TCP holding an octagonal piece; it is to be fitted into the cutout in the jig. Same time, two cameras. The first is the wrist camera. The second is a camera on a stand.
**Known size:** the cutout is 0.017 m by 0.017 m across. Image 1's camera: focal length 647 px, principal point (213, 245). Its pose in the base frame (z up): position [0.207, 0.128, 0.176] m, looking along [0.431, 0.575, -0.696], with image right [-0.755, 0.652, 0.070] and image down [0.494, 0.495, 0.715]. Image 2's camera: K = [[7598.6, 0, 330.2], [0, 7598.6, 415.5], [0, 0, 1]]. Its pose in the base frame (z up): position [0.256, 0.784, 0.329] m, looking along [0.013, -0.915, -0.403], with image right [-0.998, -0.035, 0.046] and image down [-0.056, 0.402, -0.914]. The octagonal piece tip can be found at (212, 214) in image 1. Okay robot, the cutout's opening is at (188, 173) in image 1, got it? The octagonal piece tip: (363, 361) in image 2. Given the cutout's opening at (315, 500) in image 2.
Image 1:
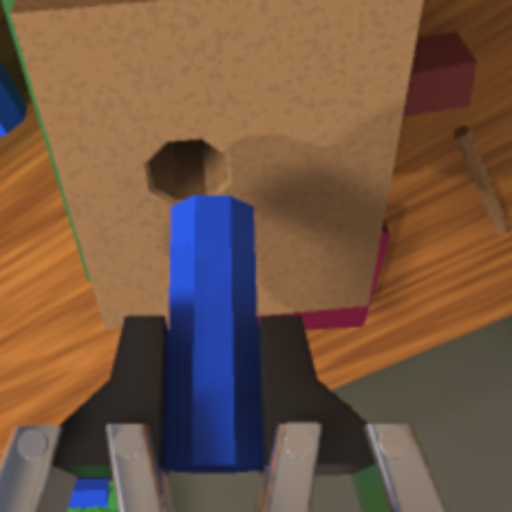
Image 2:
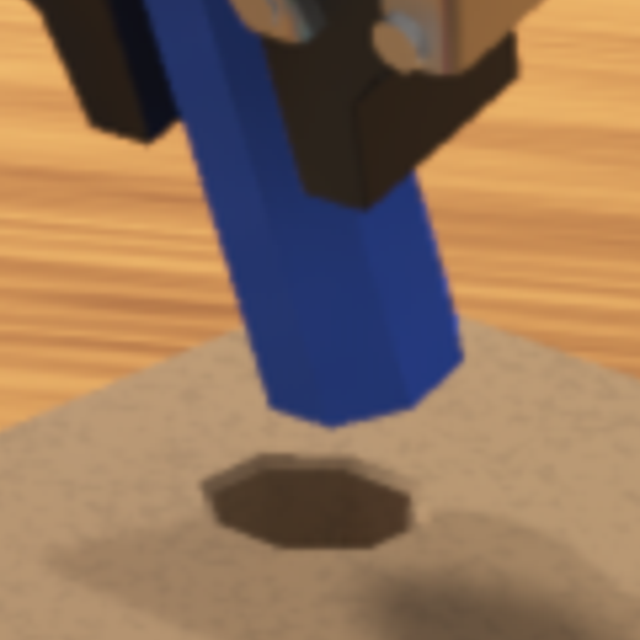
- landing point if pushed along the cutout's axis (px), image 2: (355, 515)
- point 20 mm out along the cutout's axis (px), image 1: (193, 236)
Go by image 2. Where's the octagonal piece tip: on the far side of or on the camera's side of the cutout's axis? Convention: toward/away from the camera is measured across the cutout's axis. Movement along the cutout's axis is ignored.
camera's side
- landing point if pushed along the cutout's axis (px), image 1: (208, 171)
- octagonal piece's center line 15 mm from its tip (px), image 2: (321, 218)
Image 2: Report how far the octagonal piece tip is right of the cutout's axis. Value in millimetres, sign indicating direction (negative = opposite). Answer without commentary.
3.5
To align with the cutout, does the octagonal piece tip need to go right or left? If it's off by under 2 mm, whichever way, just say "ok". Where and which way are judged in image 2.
left
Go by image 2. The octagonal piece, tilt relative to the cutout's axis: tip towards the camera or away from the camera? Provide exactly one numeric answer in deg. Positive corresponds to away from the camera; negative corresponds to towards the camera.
13
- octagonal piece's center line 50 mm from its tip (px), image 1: (213, 467)
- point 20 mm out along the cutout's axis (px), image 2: (326, 282)
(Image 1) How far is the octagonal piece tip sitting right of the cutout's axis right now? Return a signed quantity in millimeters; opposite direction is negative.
4.3
